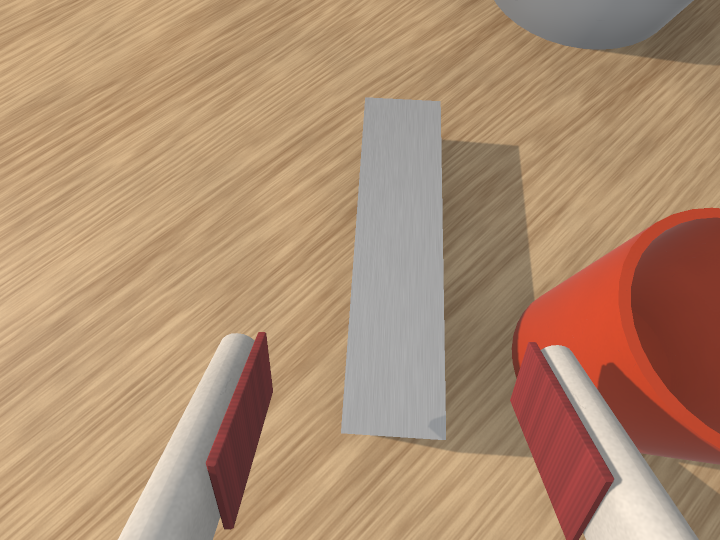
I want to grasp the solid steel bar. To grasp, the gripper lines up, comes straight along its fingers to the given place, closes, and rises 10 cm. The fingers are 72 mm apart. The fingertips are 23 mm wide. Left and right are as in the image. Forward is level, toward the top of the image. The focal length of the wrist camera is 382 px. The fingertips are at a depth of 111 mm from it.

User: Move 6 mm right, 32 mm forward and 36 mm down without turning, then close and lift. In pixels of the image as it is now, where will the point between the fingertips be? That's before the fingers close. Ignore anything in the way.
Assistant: (397, 296)

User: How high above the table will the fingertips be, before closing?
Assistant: 36 mm

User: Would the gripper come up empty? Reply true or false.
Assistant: true

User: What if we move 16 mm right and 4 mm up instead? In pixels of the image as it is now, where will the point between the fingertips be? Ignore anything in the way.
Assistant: (450, 365)

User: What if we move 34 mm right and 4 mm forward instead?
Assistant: (508, 353)
